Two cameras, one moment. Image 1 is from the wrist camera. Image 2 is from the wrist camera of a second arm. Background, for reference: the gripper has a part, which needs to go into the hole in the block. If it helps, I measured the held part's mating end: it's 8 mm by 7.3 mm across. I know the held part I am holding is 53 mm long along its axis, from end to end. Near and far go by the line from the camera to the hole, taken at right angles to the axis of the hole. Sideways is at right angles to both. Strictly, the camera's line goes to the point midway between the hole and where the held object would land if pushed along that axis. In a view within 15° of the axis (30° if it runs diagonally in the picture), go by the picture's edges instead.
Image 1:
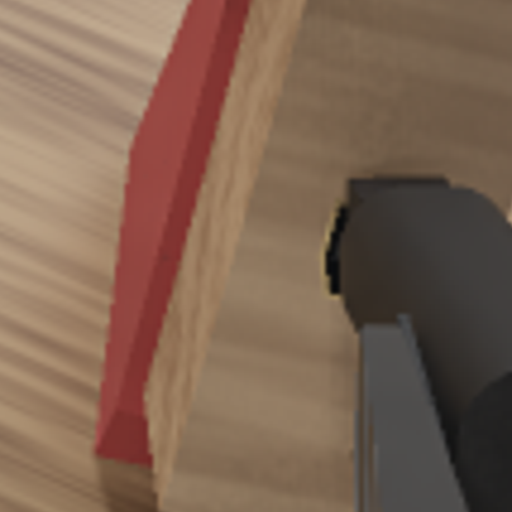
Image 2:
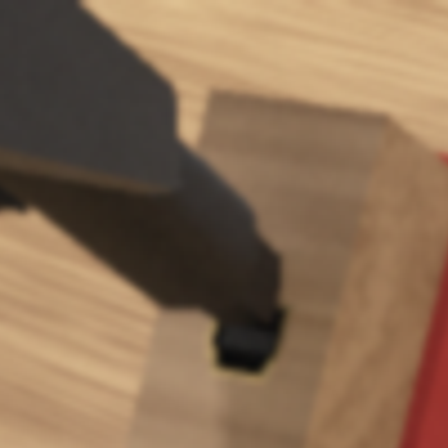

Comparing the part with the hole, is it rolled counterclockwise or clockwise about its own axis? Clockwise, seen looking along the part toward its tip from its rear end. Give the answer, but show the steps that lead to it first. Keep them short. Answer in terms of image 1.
Across its tip, its midline runs from (345, 220) to (441, 218)
Matched to the hole, that would run from (347, 209) to (439, 229)
So it's rolled about 14° counterclockwise
Answer: Counterclockwise
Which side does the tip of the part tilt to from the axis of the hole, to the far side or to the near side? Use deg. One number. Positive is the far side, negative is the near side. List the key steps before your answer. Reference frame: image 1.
If it were straight, the part would be seen about 23° from end-on
It's seen about 19° from end-on
Its rear end leans 23 - 19 = 4° to the near side, so its tip points to the far side
Answer: 4
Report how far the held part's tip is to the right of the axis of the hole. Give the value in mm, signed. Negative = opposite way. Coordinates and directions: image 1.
2.7
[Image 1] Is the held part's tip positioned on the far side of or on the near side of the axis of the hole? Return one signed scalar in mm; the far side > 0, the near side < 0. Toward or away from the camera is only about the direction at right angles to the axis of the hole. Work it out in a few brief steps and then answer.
Image 1: tip at (393, 219), hole at (374, 257)
Image 2: tip at (248, 293), hole at (246, 338)
Let g be the gap along the axis, d the offset away from image 1's camera, and s the offset to the right in image 1
s ≈ 2.7 mm
In image 1 it looks -2.3 mm out along the axis: 0.41 g + 0.91 d - 0.02 s = -2.3
In image 2 it looks 1.9 mm out along the axis: 0.48 g - 0.7 d - 0.53 s = 1.9
Solving: g = 2.0 mm, d = -3.4 mm
Answer: -3.4
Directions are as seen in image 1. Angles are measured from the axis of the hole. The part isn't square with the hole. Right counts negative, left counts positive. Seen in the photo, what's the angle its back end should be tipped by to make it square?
4°
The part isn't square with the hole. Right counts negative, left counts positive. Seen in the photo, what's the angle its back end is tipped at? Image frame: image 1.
-4°
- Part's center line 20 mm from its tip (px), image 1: (445, 293)
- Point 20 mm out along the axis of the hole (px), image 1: (415, 359)
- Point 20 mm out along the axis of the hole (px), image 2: (161, 293)
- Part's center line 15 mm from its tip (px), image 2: (189, 243)
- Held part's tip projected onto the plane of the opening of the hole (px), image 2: (256, 298)
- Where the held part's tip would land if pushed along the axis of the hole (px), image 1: (389, 210)
